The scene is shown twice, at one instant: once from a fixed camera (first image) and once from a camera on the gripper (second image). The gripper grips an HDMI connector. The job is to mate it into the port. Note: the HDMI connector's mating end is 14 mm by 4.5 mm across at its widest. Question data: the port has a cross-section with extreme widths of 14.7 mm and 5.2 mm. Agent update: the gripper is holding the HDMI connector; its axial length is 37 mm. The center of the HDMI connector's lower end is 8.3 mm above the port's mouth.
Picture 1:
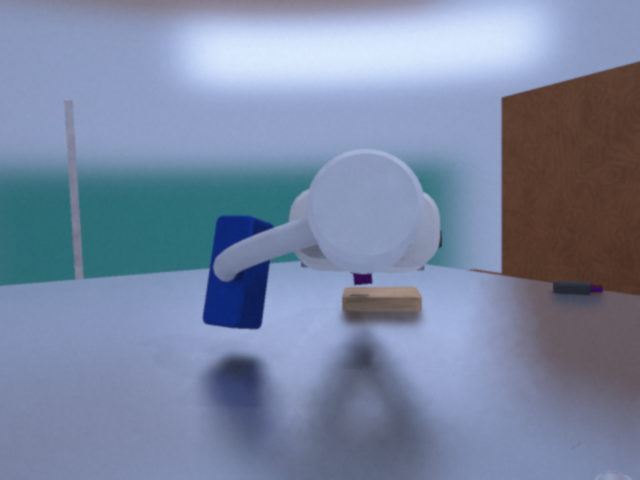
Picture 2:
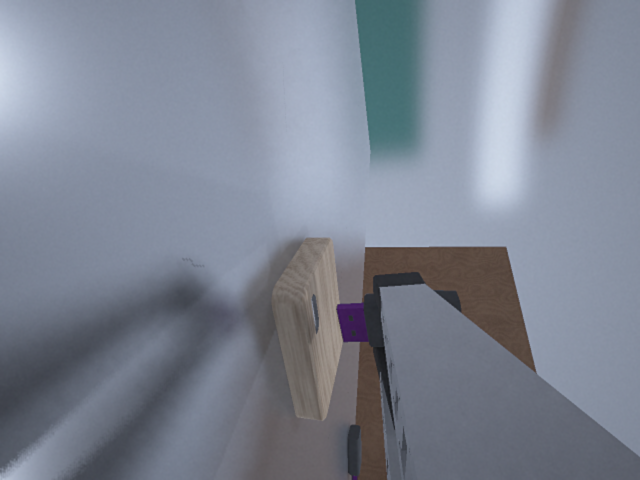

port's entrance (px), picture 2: (315, 312)
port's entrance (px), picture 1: (359, 295)
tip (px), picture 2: (340, 321)

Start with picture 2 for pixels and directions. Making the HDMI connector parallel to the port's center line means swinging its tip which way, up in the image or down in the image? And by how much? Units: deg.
5° up

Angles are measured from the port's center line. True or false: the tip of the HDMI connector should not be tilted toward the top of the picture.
False
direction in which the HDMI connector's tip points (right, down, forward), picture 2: [-0.97, 0.10, 0.24]
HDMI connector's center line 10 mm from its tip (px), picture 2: (370, 320)

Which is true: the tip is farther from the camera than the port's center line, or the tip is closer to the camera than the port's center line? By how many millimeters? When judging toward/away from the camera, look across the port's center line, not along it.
1.6 mm farther
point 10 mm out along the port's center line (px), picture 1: (359, 282)
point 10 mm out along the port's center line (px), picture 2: (344, 314)
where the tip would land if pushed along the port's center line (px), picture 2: (316, 320)
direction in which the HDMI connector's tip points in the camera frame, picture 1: [0.10, 1.00, 0.02]
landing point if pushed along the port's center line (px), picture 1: (363, 295)
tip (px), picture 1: (363, 284)
